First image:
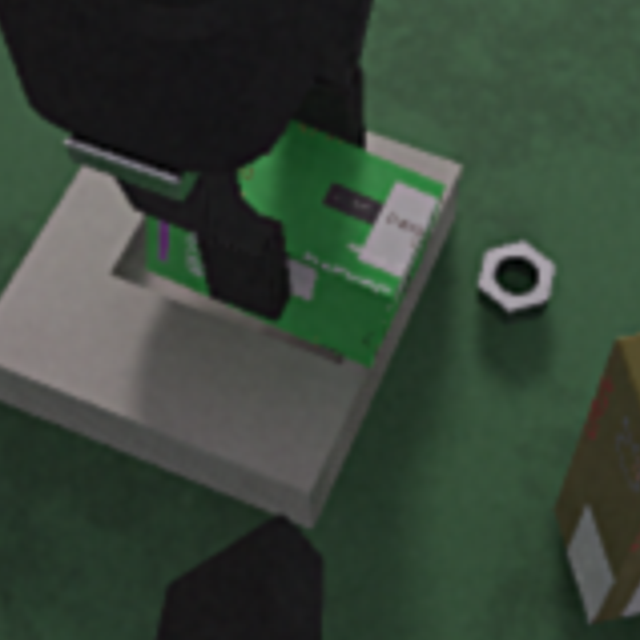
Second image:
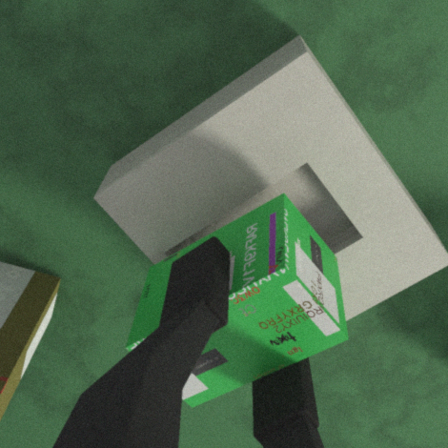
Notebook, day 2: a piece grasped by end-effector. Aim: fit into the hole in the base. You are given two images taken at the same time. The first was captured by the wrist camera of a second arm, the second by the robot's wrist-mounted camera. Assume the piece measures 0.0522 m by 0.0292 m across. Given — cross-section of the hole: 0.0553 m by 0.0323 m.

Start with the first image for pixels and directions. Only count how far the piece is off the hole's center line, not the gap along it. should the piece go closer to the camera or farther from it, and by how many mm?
farther from the camera, 4.5 mm
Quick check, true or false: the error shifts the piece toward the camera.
True
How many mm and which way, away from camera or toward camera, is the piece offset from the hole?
4.5 mm toward the camera.
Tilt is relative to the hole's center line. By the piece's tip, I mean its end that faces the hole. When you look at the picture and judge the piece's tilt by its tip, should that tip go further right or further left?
The tip should go further right.
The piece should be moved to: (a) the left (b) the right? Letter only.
a
